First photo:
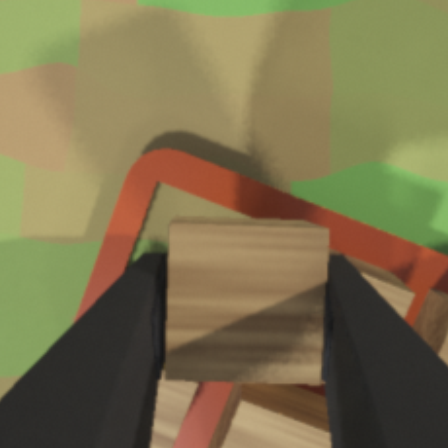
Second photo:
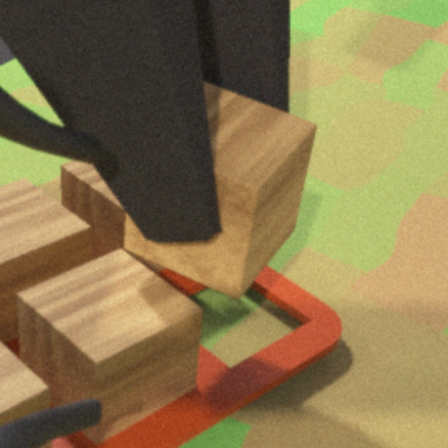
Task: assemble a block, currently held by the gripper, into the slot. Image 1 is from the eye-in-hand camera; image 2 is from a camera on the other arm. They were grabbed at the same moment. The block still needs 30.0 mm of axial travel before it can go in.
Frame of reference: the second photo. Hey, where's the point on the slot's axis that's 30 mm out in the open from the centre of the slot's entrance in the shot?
(243, 215)
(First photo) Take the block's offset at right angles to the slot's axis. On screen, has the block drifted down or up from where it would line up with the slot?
Down
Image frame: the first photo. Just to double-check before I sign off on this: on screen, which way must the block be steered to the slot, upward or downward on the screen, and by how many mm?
Upward, 2.0 mm
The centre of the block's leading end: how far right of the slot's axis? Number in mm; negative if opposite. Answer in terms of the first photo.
13.5
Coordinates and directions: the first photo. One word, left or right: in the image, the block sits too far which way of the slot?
right
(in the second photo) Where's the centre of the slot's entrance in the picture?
(232, 313)
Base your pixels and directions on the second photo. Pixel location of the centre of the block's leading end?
(211, 240)
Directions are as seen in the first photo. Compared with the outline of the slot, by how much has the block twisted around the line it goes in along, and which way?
Anticlockwise, 19°.
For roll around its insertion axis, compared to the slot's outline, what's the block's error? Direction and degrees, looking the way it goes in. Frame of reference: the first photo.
Counterclockwise 19°
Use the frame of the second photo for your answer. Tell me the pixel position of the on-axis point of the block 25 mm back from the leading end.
(224, 148)
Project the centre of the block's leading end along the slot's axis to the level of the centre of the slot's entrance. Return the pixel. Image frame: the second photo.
(202, 340)
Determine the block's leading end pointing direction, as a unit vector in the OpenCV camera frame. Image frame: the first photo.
[-0.05, -0.10, 0.99]
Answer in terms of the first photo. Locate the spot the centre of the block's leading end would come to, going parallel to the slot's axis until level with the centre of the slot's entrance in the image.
(238, 258)
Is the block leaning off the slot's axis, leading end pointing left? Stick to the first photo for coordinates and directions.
Yes
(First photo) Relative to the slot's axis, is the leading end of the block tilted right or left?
Left
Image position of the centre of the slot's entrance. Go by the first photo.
(188, 250)
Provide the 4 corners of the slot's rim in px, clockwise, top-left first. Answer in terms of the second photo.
(151, 306), (233, 266), (312, 320), (230, 367)
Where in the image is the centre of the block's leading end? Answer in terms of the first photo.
(237, 281)
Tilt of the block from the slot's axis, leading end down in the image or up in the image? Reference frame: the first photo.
Down
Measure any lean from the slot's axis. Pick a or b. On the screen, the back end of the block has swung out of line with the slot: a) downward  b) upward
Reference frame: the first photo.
b
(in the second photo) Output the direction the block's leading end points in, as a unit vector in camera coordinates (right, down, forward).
[-0.11, 0.74, 0.66]
